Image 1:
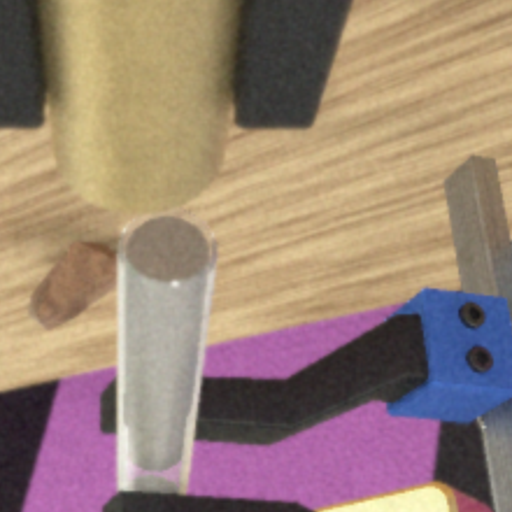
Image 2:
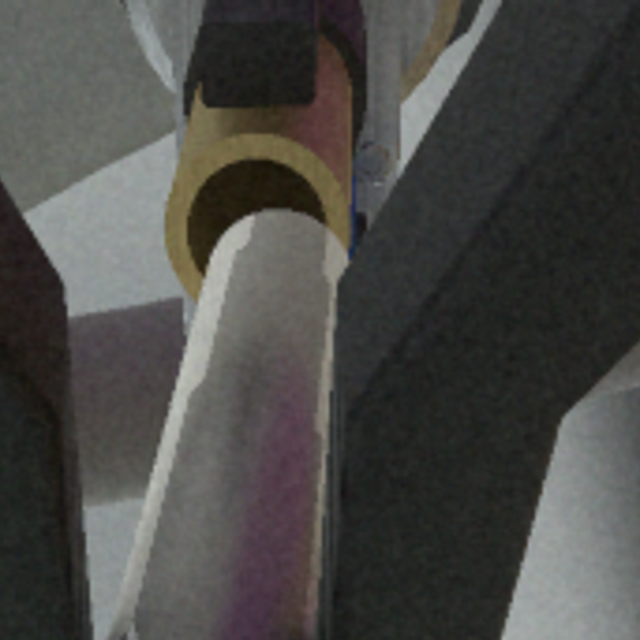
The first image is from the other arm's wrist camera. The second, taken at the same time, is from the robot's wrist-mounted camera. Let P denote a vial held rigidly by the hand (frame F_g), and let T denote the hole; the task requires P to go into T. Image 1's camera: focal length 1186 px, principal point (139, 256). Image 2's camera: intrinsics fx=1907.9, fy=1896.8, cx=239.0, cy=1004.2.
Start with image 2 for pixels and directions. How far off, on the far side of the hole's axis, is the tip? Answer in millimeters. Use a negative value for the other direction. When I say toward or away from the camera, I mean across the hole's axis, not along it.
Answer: -3.4
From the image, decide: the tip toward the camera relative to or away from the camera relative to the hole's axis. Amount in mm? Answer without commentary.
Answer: Toward, 3.4 mm
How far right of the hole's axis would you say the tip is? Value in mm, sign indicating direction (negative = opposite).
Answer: 2.3
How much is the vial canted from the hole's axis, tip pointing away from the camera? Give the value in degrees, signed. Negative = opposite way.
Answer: -1
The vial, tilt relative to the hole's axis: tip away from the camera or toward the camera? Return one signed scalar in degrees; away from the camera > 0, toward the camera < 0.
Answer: -1
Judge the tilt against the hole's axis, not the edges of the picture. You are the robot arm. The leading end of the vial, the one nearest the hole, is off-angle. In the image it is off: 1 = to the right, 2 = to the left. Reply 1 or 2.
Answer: 1
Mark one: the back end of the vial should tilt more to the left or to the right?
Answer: right
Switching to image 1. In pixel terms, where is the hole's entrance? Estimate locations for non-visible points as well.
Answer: (139, 141)
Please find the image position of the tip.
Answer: (168, 243)
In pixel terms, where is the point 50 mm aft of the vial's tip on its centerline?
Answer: (155, 434)
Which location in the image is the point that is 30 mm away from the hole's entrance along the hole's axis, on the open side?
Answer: (139, 301)
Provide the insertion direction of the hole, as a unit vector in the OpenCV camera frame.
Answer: [0.00, -0.51, -0.86]
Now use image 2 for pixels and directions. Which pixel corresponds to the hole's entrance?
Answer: (256, 232)
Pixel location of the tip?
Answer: (280, 280)
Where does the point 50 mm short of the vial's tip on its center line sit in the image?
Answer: (222, 598)
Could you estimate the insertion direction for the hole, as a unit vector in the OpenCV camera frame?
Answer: [0.05, -0.63, 0.78]
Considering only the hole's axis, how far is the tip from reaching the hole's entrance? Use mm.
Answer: 22.1 mm
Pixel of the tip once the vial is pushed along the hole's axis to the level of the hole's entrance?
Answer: (288, 193)
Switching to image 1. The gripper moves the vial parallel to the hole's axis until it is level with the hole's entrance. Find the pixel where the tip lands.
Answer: (173, 117)
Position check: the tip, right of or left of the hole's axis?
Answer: Right
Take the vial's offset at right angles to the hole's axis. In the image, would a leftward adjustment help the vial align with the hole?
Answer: Yes
